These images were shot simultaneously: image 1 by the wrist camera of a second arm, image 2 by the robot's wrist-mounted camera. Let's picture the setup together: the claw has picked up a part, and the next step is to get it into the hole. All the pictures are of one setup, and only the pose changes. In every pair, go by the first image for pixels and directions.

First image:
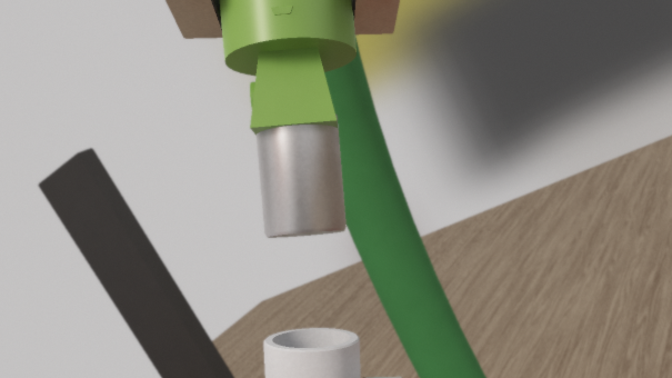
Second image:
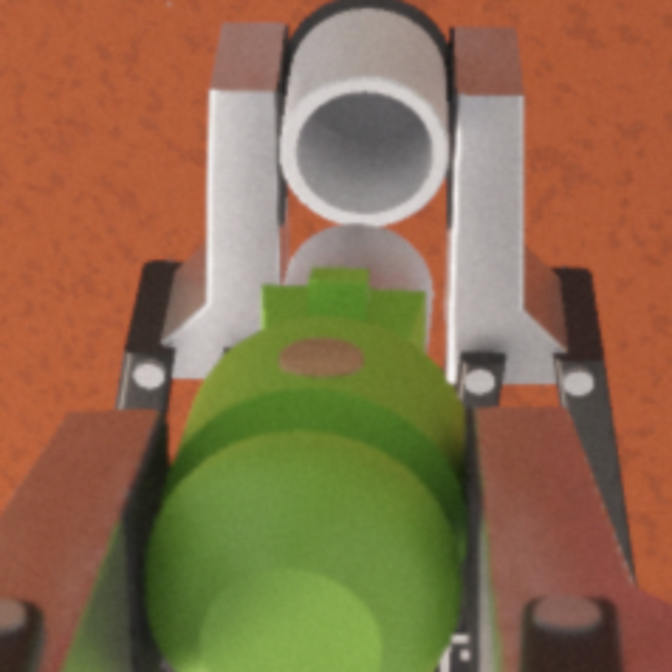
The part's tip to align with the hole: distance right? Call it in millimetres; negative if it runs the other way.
0.5

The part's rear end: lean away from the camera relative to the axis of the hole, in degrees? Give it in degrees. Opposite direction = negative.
7
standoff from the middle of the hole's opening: 25.2 mm

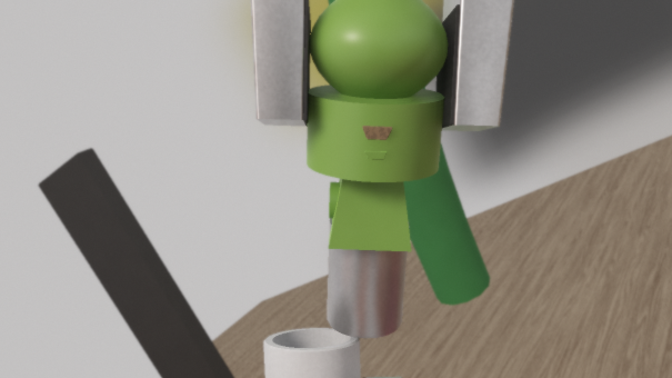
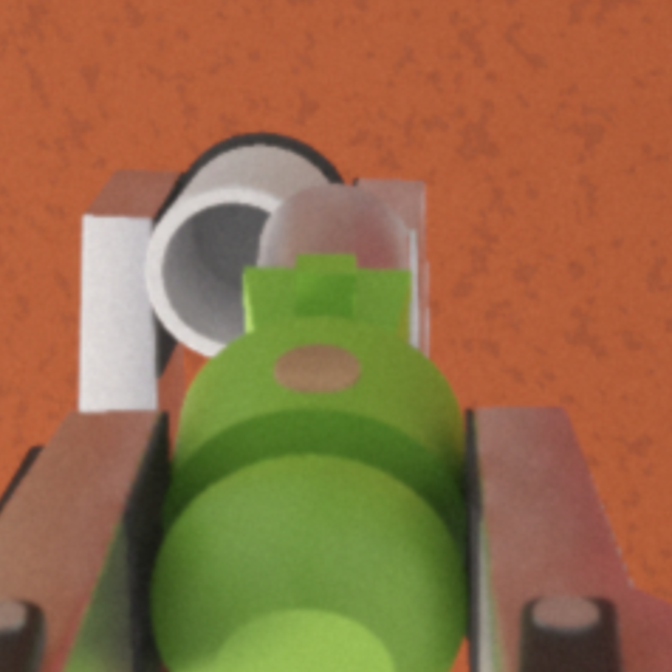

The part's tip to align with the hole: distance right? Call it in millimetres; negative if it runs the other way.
-12.8

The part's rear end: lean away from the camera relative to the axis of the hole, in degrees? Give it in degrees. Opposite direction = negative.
-15
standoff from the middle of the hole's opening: 2.7 mm
